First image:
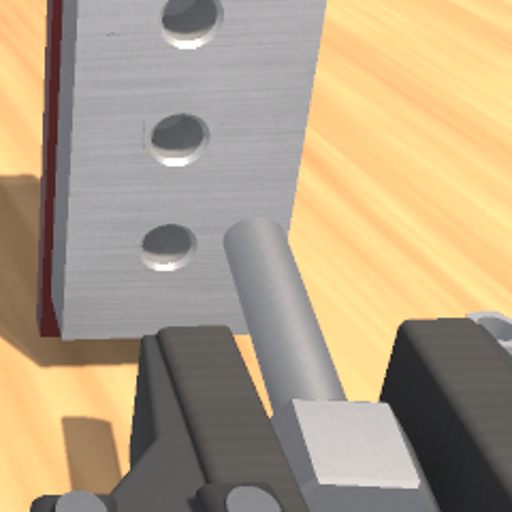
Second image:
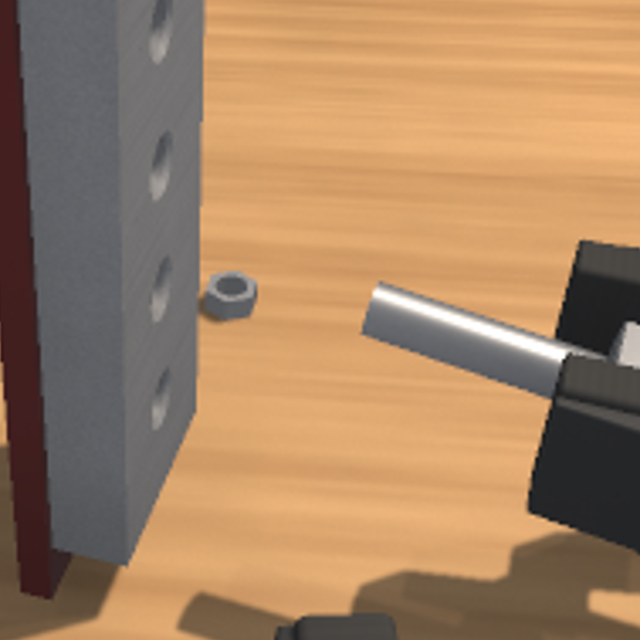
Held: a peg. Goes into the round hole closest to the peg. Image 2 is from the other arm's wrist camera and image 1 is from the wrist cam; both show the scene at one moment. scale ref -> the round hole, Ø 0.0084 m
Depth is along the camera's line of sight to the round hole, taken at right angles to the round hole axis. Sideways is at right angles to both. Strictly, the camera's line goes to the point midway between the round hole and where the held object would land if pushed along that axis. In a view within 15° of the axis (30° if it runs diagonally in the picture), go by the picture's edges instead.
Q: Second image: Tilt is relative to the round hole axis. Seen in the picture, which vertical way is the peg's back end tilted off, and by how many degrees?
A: Down, 8°

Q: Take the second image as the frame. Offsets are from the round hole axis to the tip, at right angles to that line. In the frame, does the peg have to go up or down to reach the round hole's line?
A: It has to go down in the frame.

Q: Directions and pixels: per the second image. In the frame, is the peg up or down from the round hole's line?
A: It's up from the line in the frame.
